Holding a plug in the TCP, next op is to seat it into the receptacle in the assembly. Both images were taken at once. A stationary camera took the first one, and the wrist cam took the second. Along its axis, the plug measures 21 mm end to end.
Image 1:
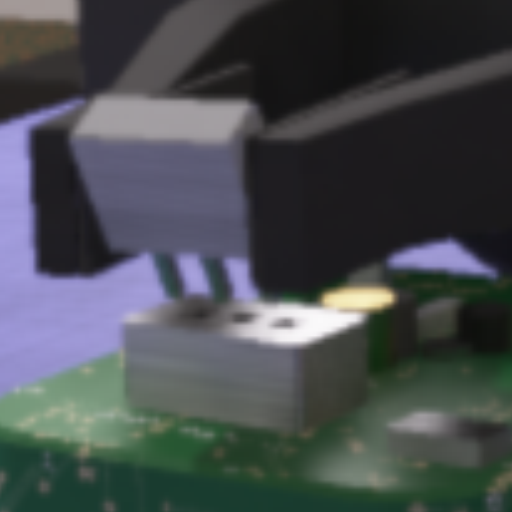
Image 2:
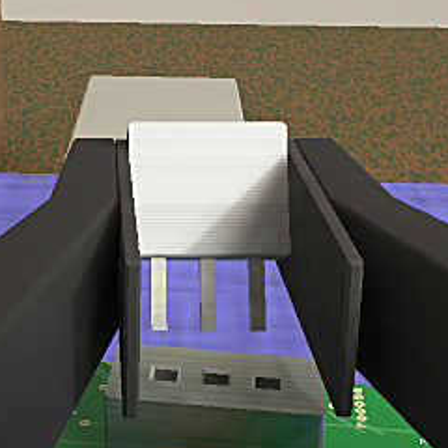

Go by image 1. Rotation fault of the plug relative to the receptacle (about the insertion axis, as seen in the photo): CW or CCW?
CCW
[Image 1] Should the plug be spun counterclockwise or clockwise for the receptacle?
Clockwise
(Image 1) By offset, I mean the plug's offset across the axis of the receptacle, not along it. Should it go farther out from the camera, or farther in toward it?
Farther out from the camera, 3.7 mm.
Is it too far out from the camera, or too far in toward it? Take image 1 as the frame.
Too far in toward the camera, 3.7 mm.
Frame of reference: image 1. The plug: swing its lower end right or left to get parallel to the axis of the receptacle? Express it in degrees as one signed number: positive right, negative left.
-13.2
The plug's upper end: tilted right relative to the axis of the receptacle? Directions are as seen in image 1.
no
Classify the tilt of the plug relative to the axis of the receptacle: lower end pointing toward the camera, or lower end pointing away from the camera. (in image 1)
away
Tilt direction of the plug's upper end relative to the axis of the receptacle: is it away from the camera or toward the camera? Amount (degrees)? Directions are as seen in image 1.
toward, 24.3°
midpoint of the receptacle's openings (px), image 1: (243, 317)
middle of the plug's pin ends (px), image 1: (225, 297)
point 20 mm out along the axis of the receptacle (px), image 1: (233, 108)
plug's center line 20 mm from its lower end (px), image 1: (164, 129)
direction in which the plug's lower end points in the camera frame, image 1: [0.20, 0.82, 0.53]
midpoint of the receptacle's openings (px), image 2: (216, 377)
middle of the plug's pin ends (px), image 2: (208, 330)
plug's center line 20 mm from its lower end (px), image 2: (204, 138)
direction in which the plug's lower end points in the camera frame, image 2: [0.00, 0.98, -0.19]
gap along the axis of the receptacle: 3.0 mm
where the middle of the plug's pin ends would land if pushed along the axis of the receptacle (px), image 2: (207, 357)
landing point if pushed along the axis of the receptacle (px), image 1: (226, 329)
